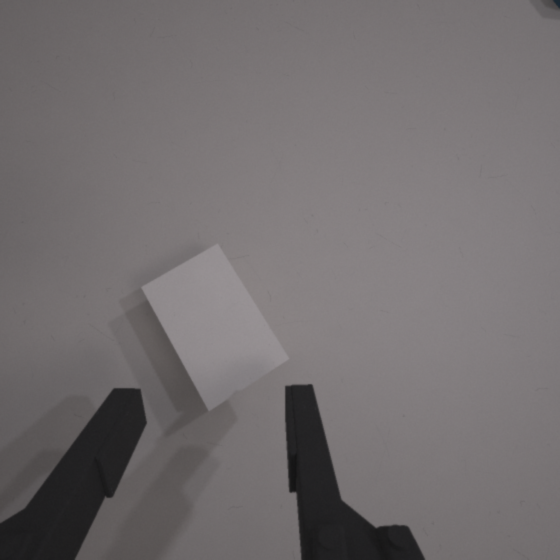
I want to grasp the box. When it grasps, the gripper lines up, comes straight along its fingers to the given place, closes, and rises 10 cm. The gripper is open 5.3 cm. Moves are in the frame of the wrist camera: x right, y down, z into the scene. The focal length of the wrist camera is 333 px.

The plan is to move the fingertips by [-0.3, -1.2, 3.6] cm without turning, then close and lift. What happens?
A finger hits the box on the way in.

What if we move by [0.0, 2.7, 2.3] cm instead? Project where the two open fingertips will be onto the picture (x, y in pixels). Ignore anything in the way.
[165, 446] and [284, 443]
